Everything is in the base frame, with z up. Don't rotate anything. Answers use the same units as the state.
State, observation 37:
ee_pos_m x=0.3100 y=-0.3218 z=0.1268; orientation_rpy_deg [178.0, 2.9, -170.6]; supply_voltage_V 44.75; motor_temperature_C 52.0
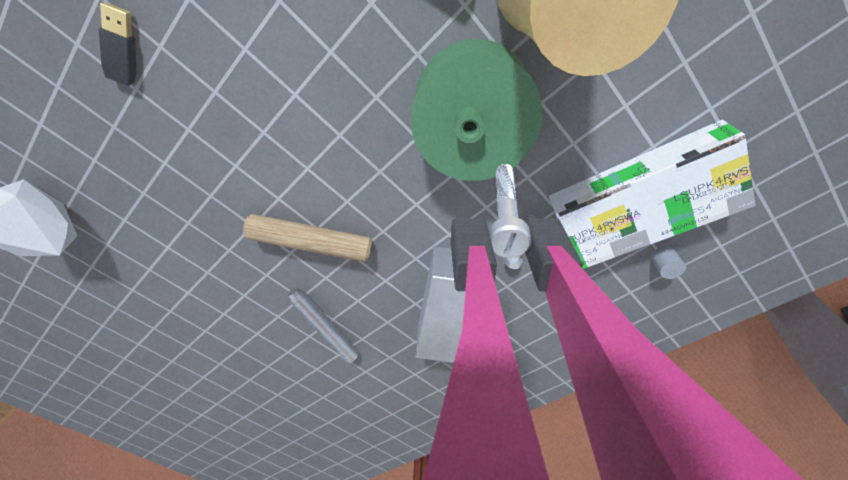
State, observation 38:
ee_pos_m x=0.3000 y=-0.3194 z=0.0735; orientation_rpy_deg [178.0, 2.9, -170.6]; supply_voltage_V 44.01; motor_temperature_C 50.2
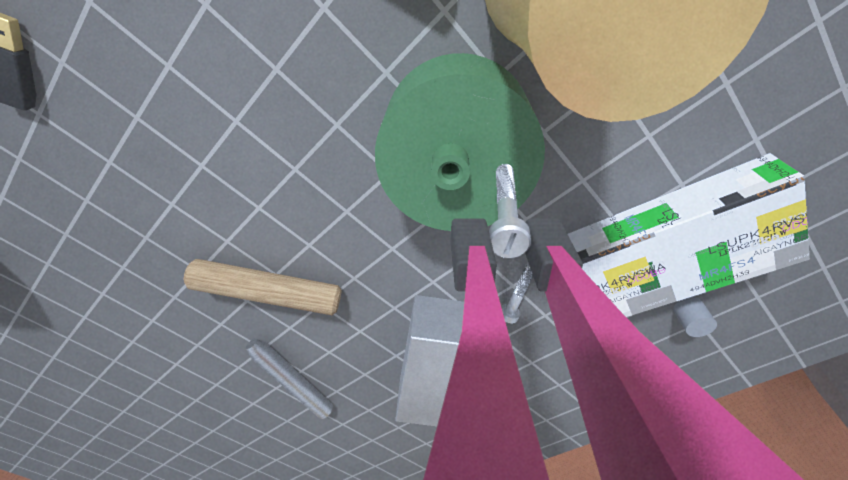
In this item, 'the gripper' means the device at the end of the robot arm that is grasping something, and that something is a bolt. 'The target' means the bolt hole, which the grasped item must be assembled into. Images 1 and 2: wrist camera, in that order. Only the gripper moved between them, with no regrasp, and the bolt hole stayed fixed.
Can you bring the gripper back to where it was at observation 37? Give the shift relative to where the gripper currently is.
x=0.0100 y=-0.0024 z=0.0533
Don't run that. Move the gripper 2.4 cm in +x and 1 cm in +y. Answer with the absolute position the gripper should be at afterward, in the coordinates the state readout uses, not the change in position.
x=0.3240 y=-0.3094 z=0.0735
